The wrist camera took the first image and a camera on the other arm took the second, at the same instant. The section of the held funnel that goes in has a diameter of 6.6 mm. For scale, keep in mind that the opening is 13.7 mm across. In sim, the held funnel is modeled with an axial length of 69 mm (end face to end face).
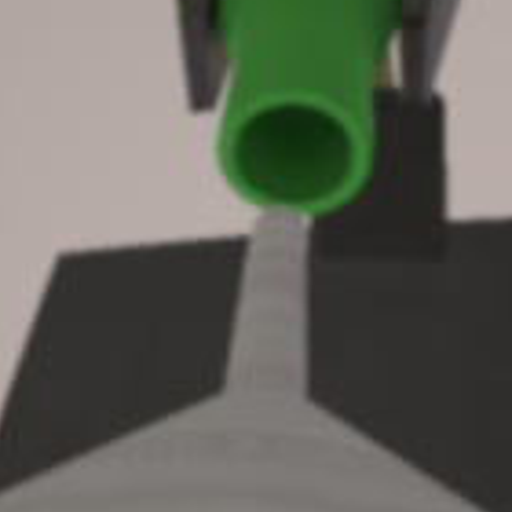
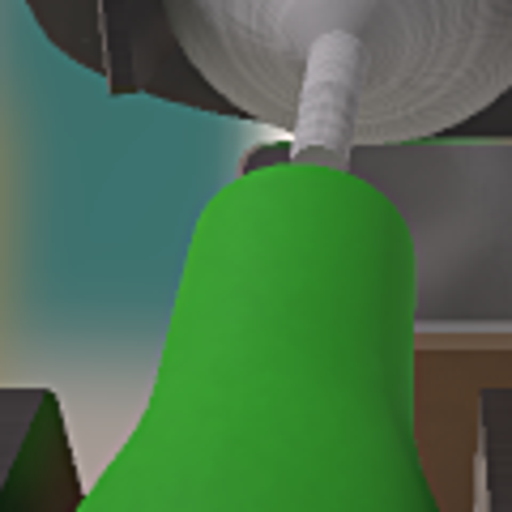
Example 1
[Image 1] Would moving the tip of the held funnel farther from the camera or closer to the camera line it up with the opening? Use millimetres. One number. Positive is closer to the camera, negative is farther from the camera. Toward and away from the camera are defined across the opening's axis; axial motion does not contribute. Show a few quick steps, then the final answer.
Tip at [279, 229], opening at [293, 155]
Gap along the axis ≈ 17.4 mm
Pushed straight in, it lands at [289, 135]
Its miss has a component of 19.1 px closer to the camera
Scale that way ≈ 7.49 px/mm
Offset = 19.1 / 7.49 = 2.6 mm
=> -2.6

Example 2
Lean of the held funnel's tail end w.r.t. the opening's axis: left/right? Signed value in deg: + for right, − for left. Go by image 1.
0

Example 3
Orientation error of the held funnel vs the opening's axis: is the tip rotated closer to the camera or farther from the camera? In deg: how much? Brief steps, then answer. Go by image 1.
If it were straight, the held funnel would be seen about 37° from end-on
It's seen about 34° from end-on
Its tail end leans 37 - 34 = 3° closer to the camera, so its tip points farther from the camera
=> farther, 3°

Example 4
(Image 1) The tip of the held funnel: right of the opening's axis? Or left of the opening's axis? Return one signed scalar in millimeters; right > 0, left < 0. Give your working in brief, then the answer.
Tip at [279, 229], opening at [293, 155]
Gap along the axis ≈ 17.4 mm
Pushed straight in, it lands at [289, 135]
Its miss has a component of 5.9 px left
Scale that way ≈ 8.98 px/mm
Offset = 5.9 / 8.98 = 0.7 mm
=> -0.7
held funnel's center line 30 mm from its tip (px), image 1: [261, 451]
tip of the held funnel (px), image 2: [317, 170]
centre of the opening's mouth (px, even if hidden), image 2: [303, 257]
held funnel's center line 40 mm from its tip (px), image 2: [347, 14]
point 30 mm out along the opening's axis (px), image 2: [328, 81]
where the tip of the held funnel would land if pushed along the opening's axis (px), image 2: [301, 283]

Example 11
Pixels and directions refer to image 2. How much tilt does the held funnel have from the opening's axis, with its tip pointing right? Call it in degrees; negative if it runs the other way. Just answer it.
-1

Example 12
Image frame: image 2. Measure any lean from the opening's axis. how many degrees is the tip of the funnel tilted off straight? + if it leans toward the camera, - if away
+3°

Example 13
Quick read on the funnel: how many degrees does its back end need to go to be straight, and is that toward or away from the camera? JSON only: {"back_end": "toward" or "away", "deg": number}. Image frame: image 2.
{"back_end": "toward", "deg": 3}
